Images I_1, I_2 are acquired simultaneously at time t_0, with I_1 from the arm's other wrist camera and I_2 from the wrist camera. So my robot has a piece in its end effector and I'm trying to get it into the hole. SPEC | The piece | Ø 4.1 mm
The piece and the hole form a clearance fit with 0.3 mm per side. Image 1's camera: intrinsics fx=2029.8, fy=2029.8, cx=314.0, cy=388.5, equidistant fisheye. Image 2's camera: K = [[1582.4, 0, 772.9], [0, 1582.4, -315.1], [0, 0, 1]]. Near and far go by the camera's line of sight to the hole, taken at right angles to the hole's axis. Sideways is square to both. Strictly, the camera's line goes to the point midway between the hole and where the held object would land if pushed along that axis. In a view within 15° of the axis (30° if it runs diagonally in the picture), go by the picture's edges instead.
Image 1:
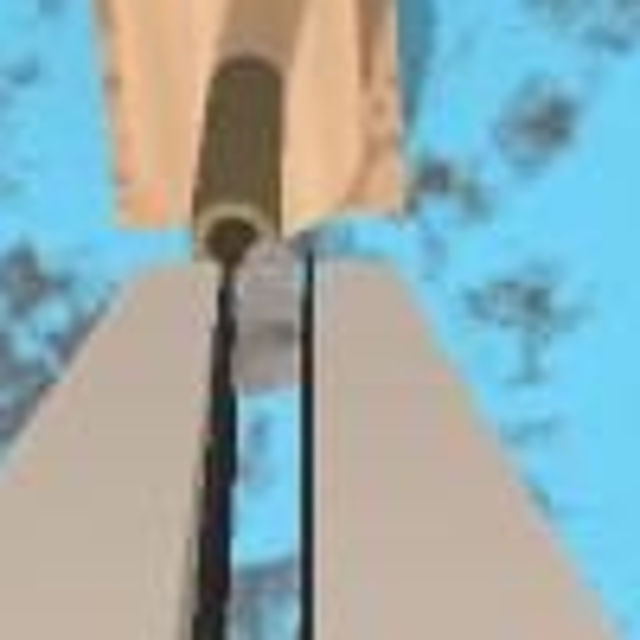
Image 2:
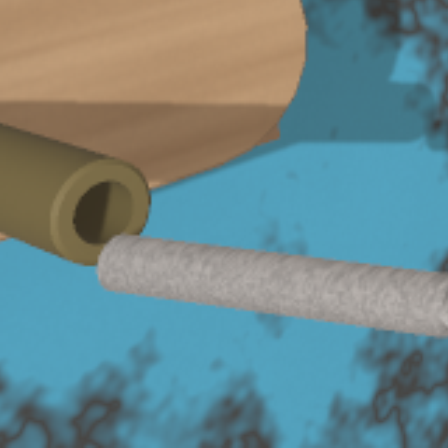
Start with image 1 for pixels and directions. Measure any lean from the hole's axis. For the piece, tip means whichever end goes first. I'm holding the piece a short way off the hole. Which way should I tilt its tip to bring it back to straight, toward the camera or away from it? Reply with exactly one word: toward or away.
toward
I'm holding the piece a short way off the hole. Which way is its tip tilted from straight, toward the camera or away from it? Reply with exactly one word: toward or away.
away
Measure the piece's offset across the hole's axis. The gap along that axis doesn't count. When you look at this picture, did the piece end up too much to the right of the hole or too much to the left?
right
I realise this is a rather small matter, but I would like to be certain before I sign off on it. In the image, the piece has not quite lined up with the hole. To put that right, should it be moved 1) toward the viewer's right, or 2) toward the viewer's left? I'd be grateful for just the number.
2
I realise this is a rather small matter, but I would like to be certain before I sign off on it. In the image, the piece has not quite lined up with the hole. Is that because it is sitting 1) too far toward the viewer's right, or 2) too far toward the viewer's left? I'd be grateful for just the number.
1
